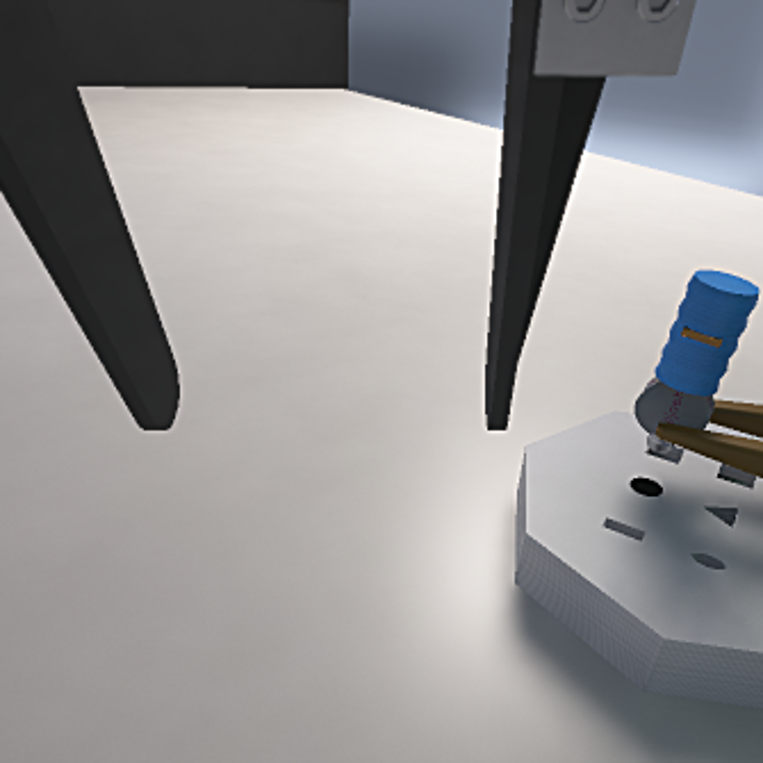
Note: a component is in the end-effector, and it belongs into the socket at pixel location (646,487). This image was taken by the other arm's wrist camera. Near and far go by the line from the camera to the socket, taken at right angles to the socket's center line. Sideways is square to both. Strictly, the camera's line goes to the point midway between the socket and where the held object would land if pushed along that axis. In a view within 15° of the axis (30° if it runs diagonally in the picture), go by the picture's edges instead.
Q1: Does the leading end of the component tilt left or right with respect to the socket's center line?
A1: left
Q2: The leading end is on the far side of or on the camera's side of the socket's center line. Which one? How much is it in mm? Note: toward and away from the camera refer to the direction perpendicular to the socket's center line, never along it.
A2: 12.5 mm to the far side
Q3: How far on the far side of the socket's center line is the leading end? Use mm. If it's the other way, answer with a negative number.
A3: +12.5
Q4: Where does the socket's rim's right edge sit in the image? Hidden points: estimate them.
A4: (661, 491)
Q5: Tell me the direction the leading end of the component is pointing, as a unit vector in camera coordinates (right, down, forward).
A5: [-0.16, 0.80, 0.57]
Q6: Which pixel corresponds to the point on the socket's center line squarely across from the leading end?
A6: (653, 463)
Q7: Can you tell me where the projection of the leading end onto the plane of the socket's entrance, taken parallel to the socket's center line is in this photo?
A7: (650, 469)
